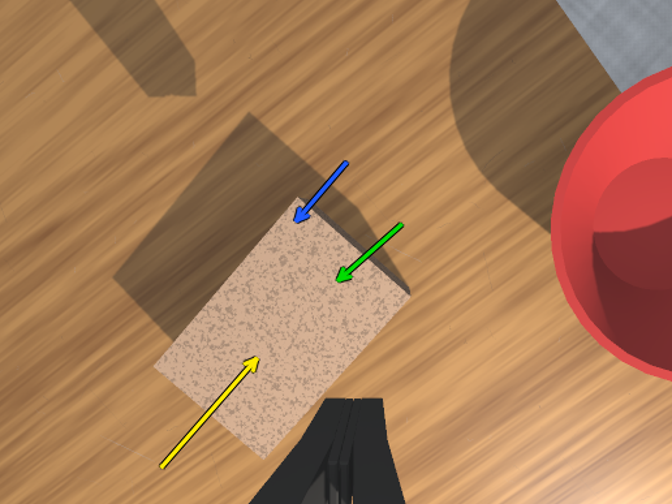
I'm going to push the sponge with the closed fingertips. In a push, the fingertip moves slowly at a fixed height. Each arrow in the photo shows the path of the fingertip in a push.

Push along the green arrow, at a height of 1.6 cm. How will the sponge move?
It slides along with almost no turn.
